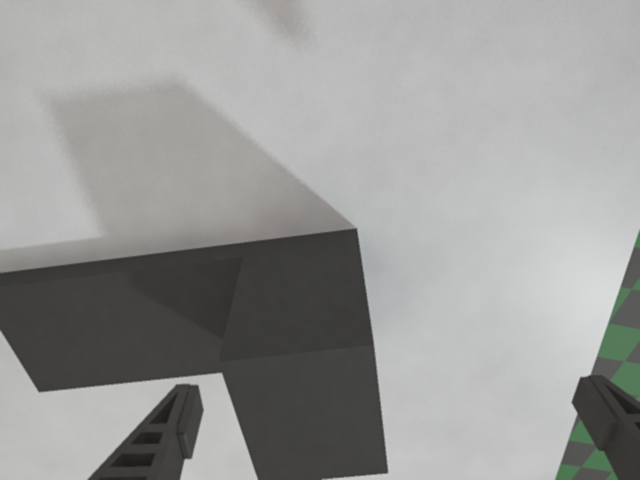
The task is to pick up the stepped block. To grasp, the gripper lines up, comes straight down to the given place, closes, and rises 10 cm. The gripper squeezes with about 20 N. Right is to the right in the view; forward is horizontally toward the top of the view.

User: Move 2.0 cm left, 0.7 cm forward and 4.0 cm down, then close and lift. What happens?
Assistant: It slips out as the fingers close.
